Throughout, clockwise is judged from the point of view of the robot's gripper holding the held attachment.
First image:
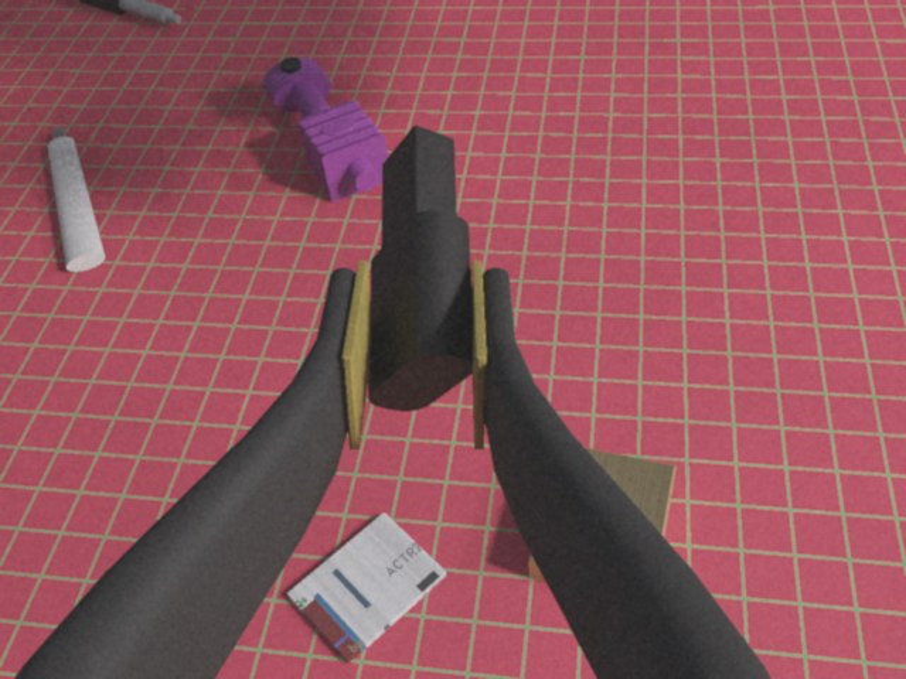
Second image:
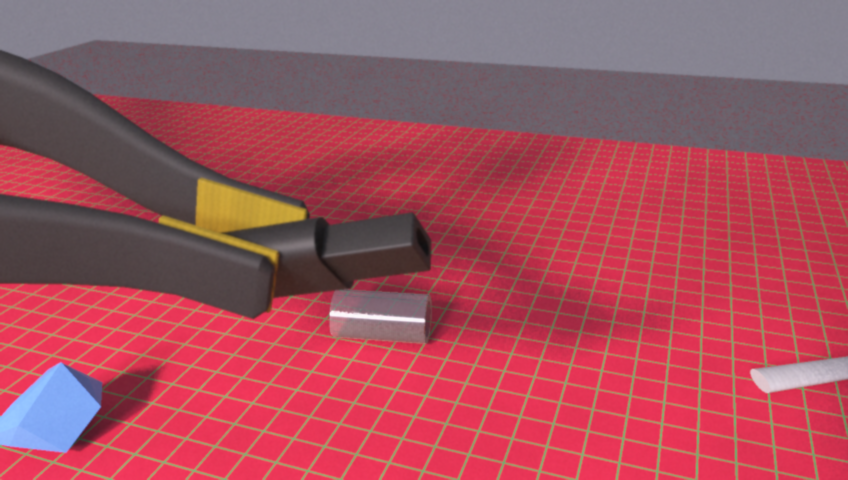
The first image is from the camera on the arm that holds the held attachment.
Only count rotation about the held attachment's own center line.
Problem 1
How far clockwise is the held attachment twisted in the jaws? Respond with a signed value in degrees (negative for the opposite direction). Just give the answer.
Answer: 30.7
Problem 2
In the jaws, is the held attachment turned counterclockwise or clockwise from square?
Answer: Clockwise
